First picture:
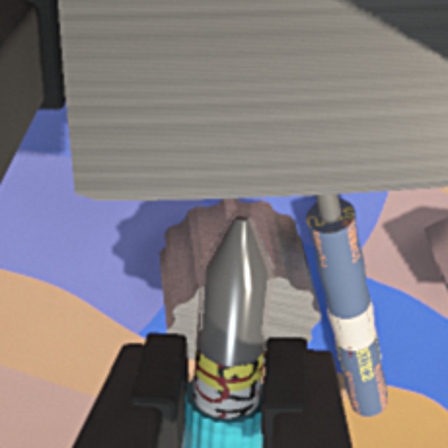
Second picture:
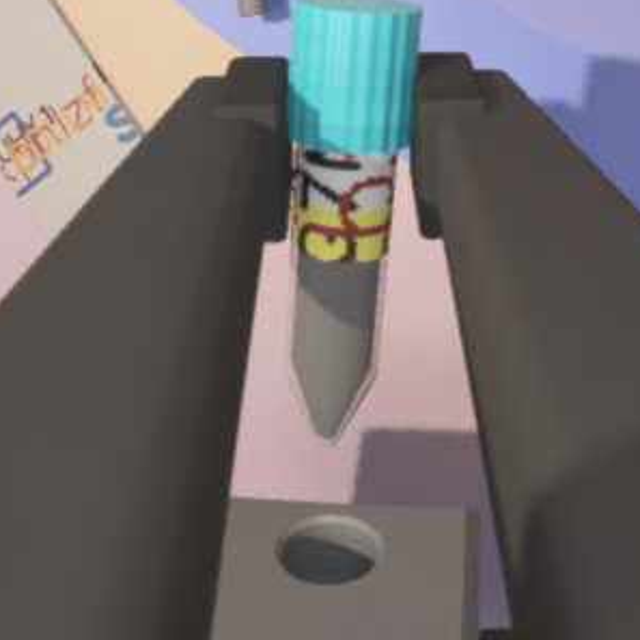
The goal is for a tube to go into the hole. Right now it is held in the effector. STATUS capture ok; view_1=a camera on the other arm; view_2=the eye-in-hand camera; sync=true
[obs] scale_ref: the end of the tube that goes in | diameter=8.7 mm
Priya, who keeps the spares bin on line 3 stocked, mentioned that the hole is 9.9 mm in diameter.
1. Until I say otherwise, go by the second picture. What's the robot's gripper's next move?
Swing the tube's rear end 5.6° left and 4.7° closer to the camera, pivoting on its leading end. Then push it straight in.
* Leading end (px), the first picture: [241, 215]
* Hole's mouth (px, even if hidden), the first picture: [240, 101]
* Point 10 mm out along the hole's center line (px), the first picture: [241, 180]
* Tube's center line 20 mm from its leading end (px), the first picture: [231, 340]
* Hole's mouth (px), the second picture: [329, 548]
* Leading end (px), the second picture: [325, 441]
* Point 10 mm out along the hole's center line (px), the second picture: [326, 473]
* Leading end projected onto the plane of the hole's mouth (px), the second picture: [329, 551]
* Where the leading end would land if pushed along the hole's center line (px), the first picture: [239, 102]
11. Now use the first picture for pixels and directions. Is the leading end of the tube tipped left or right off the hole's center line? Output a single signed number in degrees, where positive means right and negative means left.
5.0
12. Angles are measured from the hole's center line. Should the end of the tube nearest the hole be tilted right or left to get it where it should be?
left
